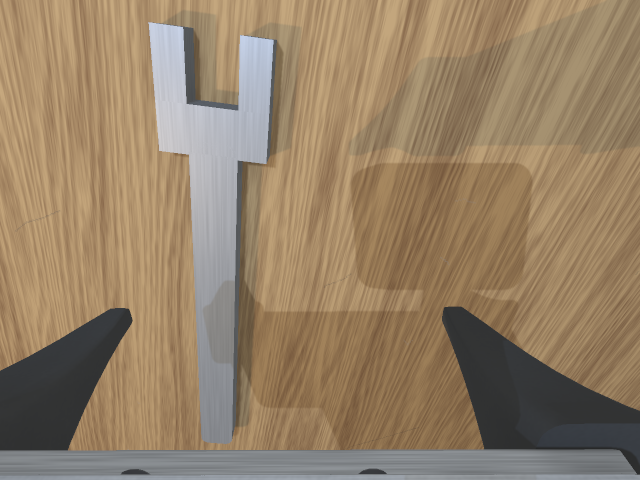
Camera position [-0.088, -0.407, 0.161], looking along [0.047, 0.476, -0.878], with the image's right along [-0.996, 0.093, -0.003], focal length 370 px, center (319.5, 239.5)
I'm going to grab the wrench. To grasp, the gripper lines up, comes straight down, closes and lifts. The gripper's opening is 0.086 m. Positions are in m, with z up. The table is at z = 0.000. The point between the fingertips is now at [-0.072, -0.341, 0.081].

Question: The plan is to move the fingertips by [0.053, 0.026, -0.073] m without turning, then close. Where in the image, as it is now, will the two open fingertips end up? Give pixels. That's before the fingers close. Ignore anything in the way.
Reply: [112, 266] and [287, 265]

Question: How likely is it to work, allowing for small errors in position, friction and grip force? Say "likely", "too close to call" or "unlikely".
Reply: likely

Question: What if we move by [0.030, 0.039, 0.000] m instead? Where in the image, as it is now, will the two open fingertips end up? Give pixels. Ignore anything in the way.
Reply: [82, 413] and [342, 412]

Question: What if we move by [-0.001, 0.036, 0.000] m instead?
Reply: [171, 401] and [438, 401]

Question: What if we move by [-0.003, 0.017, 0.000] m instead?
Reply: [159, 359] and [448, 358]

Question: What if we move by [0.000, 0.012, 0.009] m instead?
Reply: [131, 369] and [448, 368]

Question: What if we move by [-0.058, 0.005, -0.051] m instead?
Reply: [334, 228] and [551, 227]
